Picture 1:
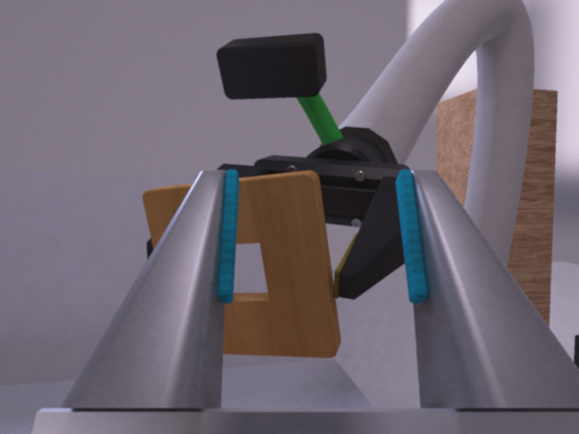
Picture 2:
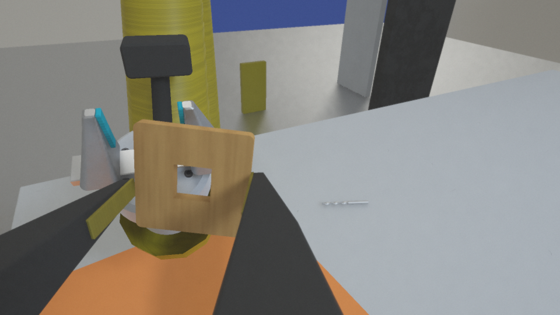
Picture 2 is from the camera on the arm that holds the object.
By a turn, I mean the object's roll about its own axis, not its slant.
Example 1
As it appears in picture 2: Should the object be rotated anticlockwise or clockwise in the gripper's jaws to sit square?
anticlockwise

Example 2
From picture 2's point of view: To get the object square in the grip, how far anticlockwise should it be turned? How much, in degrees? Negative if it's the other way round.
11

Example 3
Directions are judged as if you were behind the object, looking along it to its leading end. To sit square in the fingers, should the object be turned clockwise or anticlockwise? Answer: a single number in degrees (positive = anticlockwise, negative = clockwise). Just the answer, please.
11

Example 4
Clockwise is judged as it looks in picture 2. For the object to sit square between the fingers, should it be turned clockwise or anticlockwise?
anticlockwise
